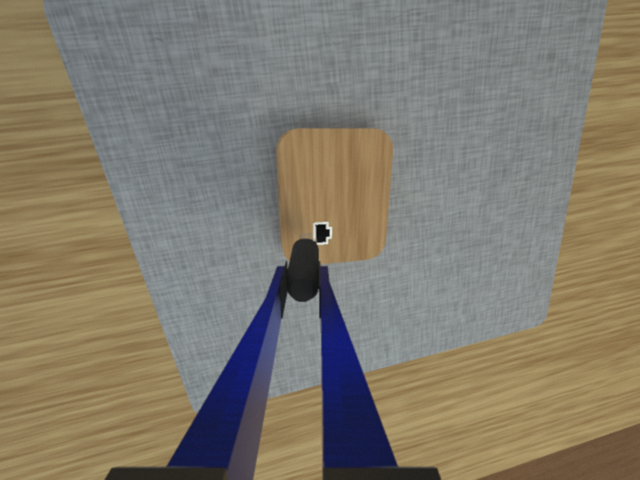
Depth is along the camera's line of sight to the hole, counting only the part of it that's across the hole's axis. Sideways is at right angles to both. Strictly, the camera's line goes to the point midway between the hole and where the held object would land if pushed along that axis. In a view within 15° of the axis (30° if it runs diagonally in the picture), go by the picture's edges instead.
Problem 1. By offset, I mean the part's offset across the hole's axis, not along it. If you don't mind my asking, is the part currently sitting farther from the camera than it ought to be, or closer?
closer

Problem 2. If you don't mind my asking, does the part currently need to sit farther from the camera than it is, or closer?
farther

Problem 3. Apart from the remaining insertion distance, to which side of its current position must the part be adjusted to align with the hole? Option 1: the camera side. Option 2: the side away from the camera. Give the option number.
2

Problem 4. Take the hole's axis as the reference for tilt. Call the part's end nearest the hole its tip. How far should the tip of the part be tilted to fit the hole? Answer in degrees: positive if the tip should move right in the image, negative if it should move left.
-11°

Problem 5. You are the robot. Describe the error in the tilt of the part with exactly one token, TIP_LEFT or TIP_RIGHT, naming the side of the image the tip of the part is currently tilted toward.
TIP_RIGHT

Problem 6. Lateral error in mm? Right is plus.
-9.6 mm

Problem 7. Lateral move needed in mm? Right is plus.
9.6 mm
